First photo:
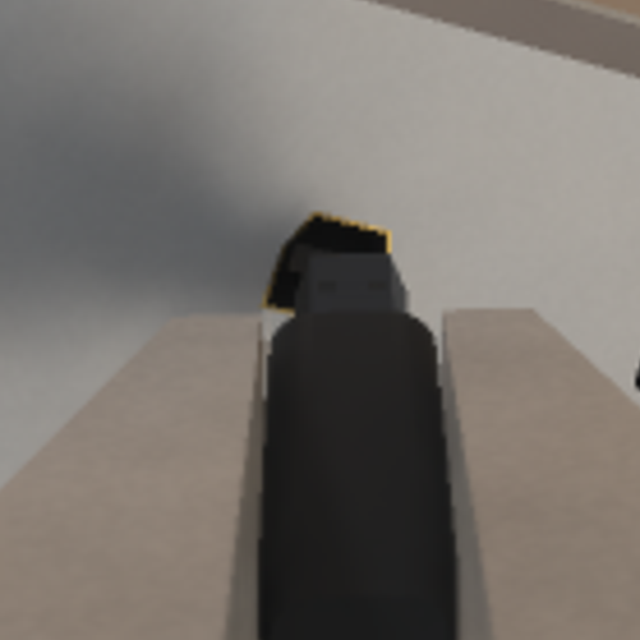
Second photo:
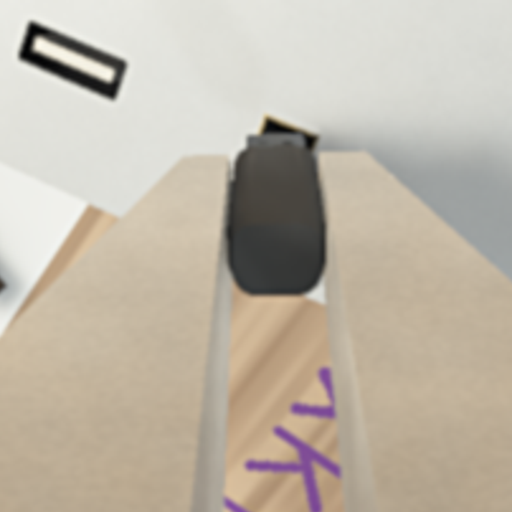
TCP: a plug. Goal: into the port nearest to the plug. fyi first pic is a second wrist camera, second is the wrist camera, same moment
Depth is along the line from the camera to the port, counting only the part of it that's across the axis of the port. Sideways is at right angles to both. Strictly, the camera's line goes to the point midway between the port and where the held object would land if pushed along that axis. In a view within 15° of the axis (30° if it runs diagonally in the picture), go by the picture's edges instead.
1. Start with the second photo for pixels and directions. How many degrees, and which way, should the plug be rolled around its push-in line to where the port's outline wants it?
21° clockwise.
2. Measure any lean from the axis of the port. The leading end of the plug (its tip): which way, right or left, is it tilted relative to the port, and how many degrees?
Left, 12°
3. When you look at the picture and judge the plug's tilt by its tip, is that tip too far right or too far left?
The tip is too far left.
